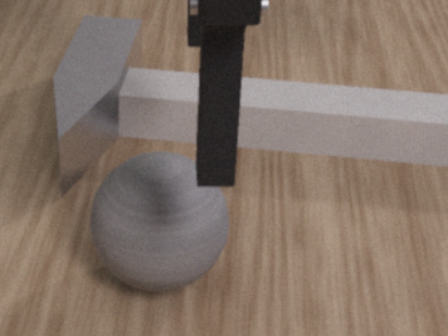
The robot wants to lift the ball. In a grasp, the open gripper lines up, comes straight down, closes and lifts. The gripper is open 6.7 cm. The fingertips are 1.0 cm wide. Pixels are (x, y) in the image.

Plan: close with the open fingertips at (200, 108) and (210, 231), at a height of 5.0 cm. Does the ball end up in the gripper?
No
